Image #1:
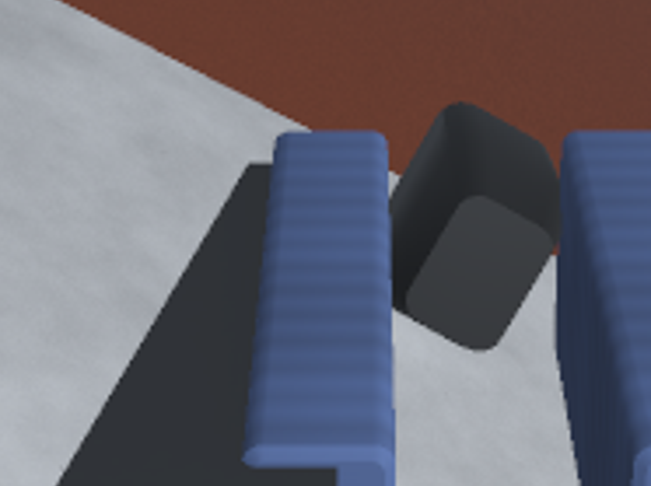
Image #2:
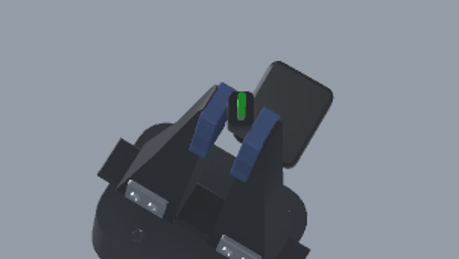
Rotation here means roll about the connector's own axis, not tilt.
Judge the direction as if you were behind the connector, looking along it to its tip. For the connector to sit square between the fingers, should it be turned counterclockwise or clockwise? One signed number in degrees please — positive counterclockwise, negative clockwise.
30
